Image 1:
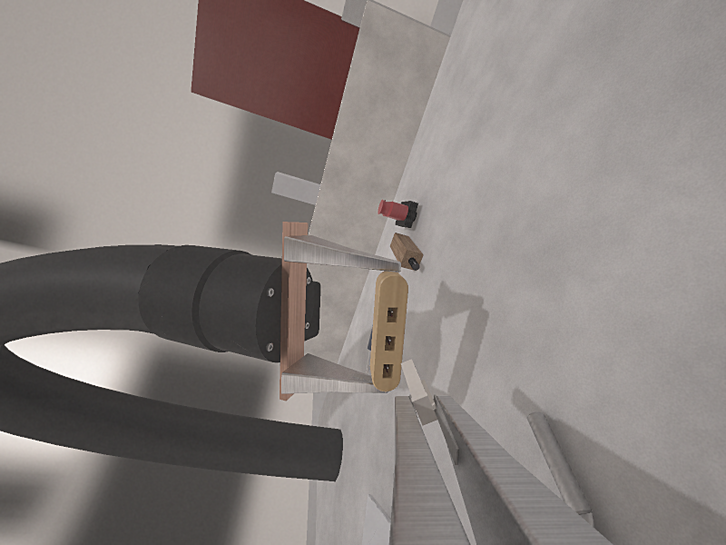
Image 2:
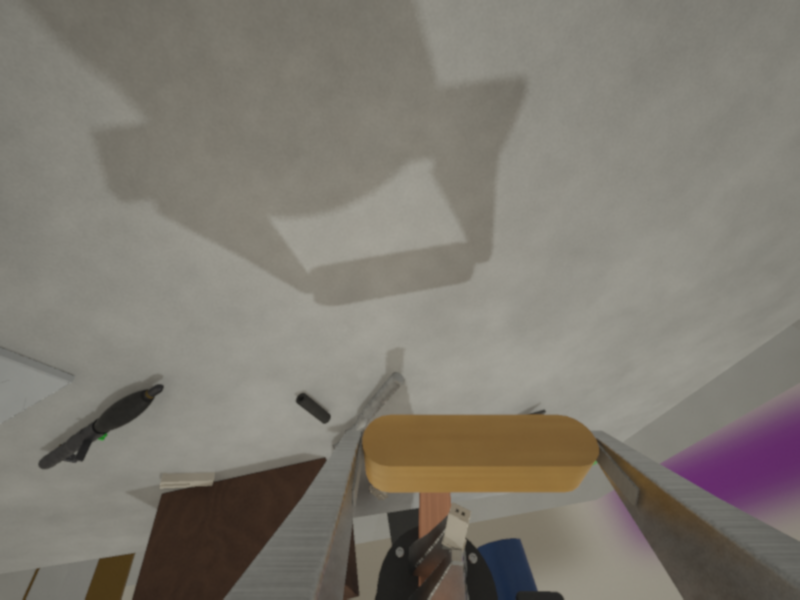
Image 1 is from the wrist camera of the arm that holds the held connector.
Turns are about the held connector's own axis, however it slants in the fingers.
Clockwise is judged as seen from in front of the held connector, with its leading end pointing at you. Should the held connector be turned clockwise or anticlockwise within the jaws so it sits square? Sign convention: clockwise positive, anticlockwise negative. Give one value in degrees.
-24
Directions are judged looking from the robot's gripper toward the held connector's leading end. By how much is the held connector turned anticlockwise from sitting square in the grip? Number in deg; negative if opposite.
24
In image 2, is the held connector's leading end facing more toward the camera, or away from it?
toward
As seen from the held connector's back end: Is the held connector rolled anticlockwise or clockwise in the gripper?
anticlockwise
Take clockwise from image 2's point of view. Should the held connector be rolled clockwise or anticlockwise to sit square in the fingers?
anticlockwise
